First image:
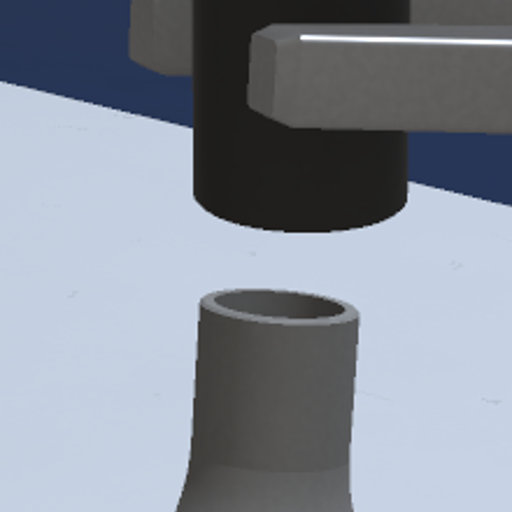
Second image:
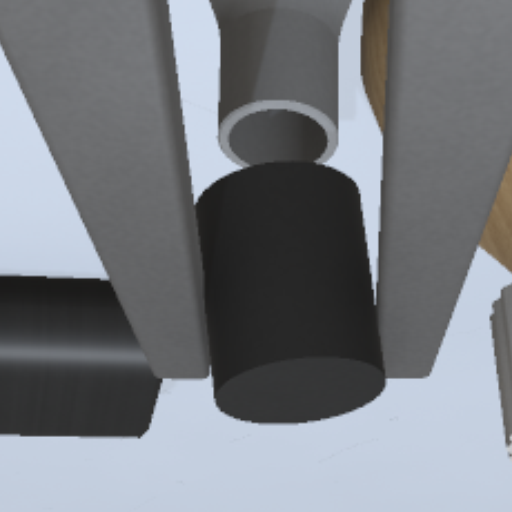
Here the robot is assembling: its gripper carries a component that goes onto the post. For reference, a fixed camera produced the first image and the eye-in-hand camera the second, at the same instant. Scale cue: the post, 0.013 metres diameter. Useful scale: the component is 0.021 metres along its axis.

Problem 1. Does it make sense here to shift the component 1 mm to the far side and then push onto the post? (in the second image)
Not yet. Swing the component's tail end 7° left and 7° to the near side, pivoting on its leading end. Then make that move, and slide it straight on.
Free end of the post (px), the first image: (280, 304)
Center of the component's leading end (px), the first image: (300, 198)
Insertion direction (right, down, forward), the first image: [-0.11, 0.96, 0.26]
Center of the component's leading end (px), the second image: (277, 202)
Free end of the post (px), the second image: (278, 140)
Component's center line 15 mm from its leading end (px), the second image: (293, 334)
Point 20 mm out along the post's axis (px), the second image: (276, 300)
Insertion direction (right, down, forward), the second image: [-0.01, -0.90, 0.43]
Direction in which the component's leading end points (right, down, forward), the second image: [-0.12, -0.94, 0.31]
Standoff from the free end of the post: 9 mm
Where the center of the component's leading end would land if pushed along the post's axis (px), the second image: (278, 133)
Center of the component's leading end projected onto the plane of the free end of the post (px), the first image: (293, 304)
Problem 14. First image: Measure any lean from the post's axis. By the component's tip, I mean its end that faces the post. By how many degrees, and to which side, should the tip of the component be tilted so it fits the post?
3° to the left
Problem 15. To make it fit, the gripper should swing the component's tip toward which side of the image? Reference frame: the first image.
Left
